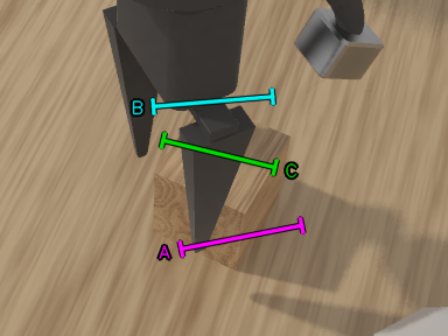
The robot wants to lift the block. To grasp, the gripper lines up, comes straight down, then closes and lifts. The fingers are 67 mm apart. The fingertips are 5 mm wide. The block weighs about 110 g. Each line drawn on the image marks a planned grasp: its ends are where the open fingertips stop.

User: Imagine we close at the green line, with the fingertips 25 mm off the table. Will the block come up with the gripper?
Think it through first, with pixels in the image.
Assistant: Open fingertips: (163, 140) and (274, 167)
Way in: a finger hits the block at (284, 134).
Answer: No.
